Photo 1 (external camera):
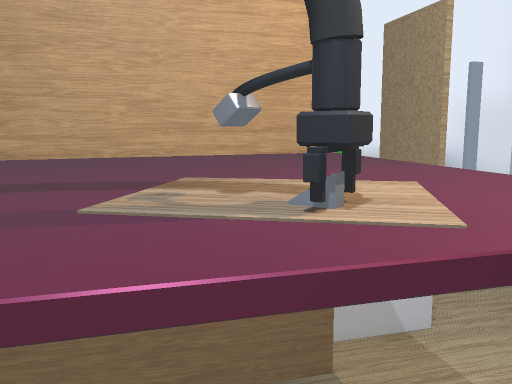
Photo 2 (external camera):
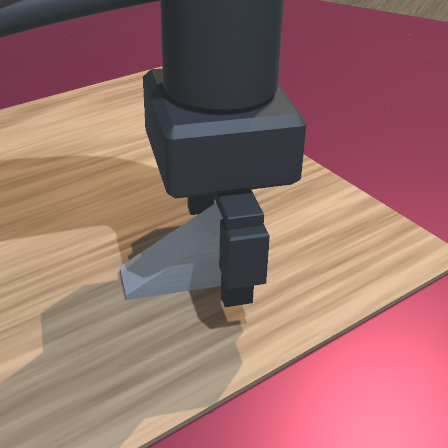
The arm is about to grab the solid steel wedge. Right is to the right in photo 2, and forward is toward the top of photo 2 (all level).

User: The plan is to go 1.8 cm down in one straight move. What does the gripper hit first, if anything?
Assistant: The table
